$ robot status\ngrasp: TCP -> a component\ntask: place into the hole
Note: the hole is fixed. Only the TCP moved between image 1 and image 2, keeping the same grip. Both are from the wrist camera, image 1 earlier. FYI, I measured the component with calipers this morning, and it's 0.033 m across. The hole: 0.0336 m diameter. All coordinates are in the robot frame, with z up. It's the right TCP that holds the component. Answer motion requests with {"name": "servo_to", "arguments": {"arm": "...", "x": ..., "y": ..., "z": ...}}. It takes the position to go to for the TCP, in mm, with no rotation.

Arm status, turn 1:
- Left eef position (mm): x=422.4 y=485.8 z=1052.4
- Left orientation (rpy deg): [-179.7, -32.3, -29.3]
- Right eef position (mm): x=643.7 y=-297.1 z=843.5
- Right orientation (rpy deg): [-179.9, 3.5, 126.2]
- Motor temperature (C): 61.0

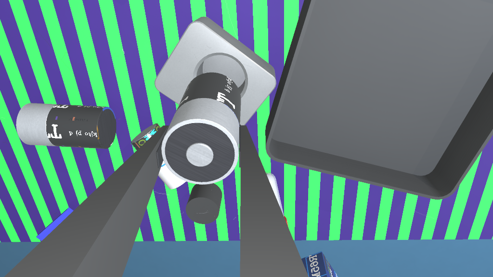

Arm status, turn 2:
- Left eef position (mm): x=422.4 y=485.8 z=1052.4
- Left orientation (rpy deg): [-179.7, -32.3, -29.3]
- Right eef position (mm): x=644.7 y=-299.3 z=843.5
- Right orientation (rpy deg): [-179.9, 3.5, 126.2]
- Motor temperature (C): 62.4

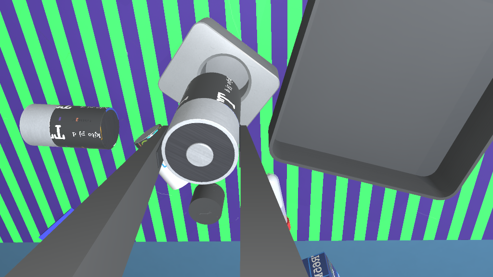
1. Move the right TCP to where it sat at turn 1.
{"name": "servo_to", "arguments": {"arm": "right", "x": 643.7, "y": -297.1, "z": 843.5}}
